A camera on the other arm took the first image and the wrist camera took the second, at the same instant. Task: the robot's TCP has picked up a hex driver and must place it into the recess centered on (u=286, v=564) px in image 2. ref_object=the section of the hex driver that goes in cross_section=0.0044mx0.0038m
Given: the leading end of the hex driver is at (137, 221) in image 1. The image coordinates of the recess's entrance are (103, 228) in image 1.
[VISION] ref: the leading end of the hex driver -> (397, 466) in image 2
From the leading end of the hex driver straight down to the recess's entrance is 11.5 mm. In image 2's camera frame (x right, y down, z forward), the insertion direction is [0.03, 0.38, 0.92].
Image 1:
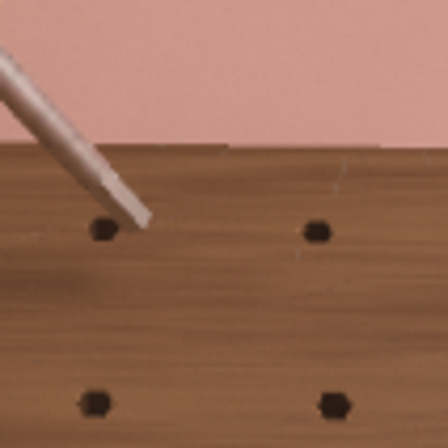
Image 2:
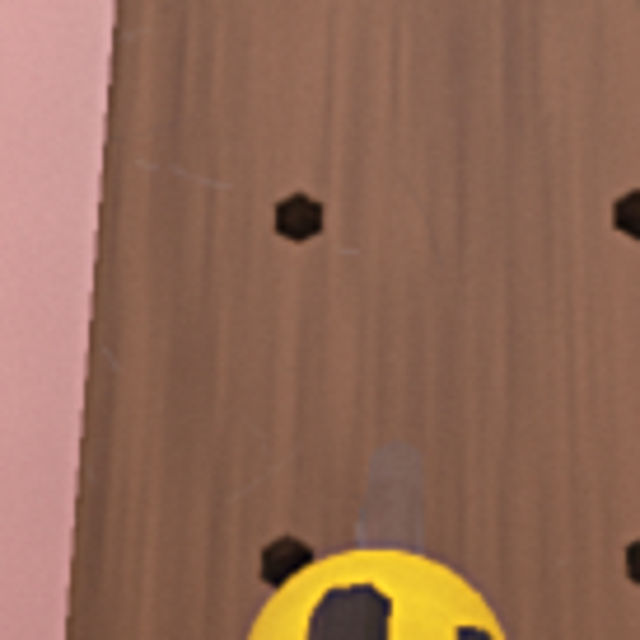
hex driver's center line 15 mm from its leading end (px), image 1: (71, 149)
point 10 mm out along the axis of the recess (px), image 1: (101, 176)
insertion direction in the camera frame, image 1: [0.04, 0.71, 0.70]
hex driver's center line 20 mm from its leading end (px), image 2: (388, 558)
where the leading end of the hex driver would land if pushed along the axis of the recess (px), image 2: (404, 503)
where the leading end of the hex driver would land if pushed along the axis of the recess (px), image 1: (137, 280)

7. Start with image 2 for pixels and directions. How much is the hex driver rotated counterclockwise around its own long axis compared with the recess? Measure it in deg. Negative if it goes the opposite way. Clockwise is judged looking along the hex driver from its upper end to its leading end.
0

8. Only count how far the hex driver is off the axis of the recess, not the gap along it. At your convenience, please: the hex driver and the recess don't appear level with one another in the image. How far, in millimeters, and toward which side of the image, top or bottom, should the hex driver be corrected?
Toward the bottom, 4.8 mm

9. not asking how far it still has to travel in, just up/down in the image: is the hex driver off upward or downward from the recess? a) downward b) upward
b

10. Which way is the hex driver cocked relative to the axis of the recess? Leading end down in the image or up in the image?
up

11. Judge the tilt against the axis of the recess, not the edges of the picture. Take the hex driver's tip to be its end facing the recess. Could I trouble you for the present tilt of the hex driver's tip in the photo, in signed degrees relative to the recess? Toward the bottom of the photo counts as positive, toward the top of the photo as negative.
-32°

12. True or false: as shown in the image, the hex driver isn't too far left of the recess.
True

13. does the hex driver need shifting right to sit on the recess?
no

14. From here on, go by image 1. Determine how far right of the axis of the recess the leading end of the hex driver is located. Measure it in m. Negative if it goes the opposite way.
0.0045

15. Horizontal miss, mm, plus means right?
4.5 mm

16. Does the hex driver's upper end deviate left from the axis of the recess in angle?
yes

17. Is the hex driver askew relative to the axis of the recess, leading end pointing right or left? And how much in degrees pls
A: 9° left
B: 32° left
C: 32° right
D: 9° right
C
